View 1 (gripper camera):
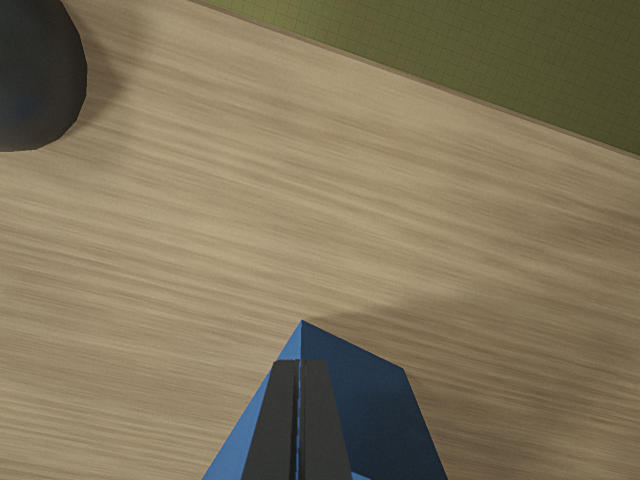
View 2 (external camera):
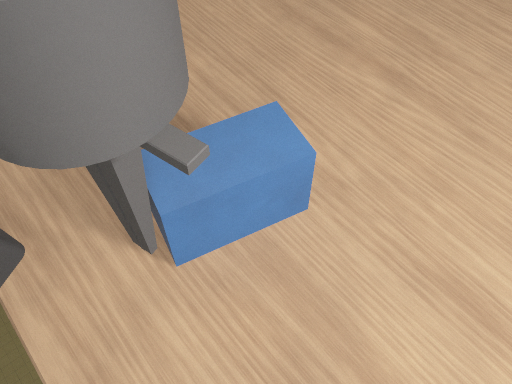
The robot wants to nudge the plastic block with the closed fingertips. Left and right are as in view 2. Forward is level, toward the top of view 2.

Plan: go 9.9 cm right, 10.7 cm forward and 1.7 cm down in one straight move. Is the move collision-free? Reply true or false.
false
